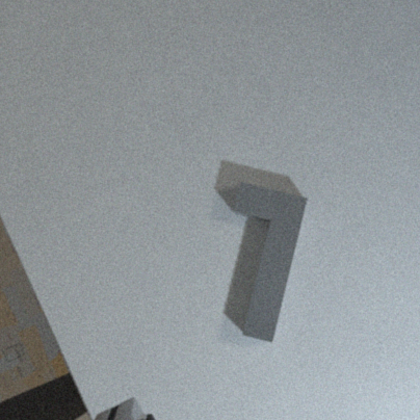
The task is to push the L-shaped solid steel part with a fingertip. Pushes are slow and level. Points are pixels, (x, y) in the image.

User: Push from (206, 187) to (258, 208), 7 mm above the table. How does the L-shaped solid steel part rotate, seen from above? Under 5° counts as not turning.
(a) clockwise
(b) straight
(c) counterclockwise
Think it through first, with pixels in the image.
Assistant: In the image, it goes mostly right.
The center of mass is at (271, 252).
The push's line passes above the center of mass.
Pushing right, above the center of mass, turns it clockwise.
Answer: a
